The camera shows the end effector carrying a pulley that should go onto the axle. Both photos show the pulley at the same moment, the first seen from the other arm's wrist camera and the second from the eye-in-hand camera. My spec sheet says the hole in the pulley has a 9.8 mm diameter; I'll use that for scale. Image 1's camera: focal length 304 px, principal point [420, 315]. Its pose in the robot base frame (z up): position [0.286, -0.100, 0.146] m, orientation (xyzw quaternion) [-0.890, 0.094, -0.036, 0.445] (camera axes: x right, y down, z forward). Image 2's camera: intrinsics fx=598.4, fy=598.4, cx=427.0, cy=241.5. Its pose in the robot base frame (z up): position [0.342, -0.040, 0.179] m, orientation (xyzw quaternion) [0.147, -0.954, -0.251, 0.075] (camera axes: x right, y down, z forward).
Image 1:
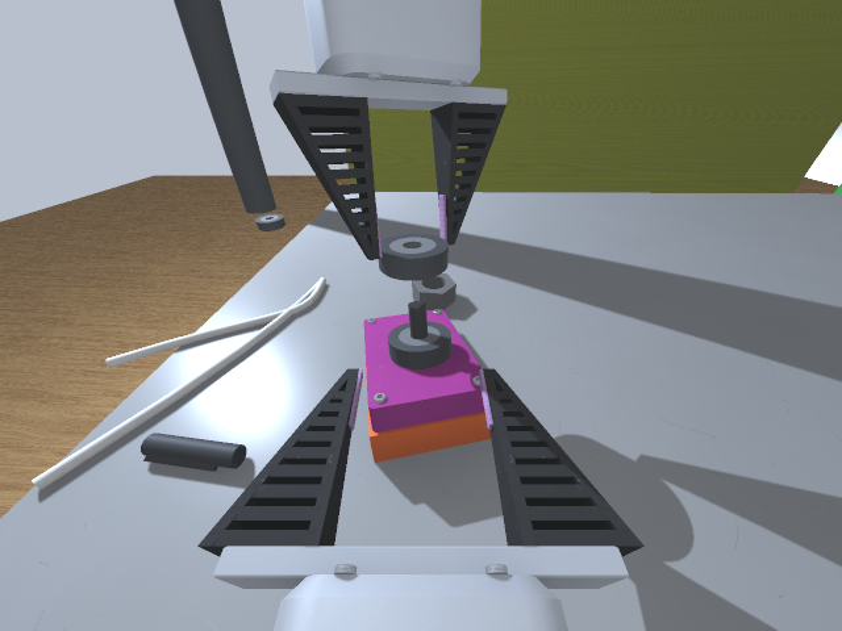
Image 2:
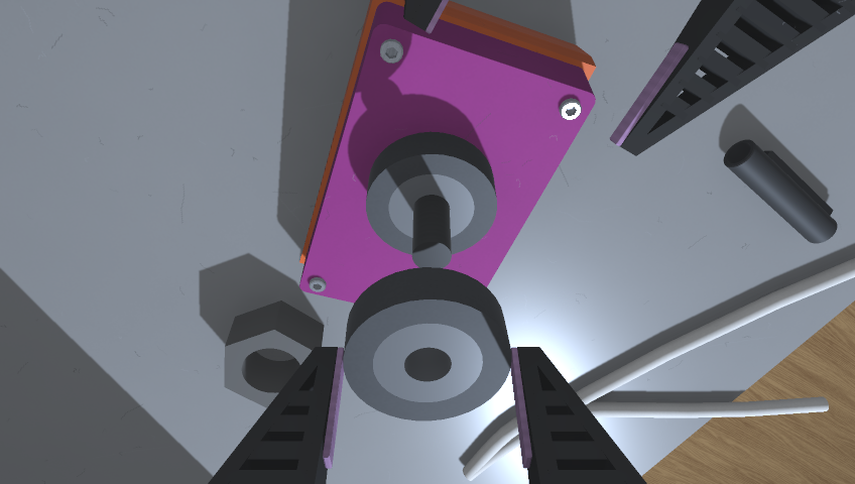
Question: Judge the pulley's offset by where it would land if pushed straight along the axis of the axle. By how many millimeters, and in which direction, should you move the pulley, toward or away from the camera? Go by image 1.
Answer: 3.8 mm toward the camera
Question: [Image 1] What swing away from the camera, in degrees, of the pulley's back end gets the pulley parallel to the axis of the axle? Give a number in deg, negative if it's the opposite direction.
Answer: 8
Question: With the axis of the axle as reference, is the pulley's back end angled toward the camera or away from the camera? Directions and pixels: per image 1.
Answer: Toward
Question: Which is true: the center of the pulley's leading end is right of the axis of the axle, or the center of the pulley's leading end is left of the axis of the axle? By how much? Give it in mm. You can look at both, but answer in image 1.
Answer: Left, 0.4 mm
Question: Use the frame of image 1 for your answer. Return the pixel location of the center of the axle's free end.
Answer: [417, 304]
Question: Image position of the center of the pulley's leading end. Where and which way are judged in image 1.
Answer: [413, 266]
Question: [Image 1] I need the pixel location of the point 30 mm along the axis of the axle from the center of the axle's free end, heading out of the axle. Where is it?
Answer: [413, 247]
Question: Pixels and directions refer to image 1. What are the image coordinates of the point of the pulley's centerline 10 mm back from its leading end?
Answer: [412, 247]
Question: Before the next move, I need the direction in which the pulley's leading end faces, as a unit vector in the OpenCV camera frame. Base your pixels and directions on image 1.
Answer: [0.03, 0.84, 0.54]
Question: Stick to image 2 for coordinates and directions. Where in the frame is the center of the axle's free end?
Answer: [431, 256]
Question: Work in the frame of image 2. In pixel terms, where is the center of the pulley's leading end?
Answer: [425, 328]
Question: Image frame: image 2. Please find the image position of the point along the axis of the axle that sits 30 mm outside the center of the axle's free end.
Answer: [432, 356]
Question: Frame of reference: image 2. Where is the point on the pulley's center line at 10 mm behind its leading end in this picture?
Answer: [427, 360]
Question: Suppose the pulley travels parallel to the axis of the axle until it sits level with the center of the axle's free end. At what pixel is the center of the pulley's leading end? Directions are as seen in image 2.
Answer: [426, 266]
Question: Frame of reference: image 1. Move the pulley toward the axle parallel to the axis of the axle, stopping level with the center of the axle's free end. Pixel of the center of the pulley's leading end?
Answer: [416, 301]
